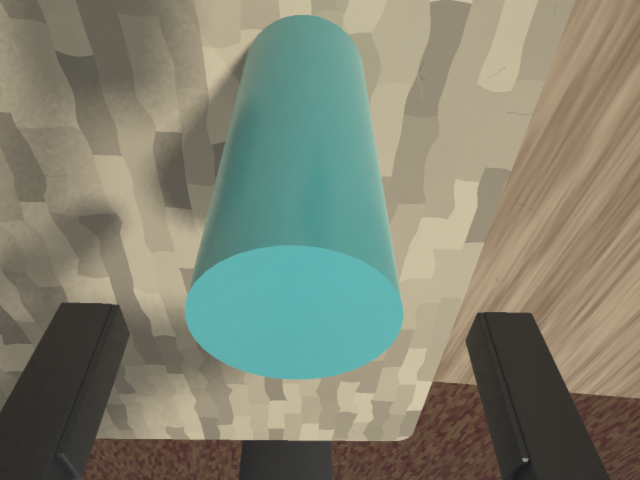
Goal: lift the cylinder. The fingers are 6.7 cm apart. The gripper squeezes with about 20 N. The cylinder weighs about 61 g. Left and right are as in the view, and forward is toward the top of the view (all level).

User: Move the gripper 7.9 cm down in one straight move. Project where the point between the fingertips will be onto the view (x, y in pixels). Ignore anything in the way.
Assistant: [305, 117]

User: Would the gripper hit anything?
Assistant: Yes

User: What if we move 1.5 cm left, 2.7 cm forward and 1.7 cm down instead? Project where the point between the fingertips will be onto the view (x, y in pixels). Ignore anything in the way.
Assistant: [215, 156]

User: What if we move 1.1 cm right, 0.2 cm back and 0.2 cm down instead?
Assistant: [354, 321]

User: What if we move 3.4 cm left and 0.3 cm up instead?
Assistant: [119, 338]
